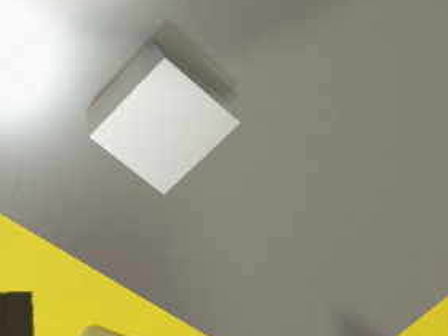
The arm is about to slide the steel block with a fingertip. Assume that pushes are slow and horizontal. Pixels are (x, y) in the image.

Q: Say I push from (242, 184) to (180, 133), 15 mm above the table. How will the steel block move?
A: It slides along with almost no turn.
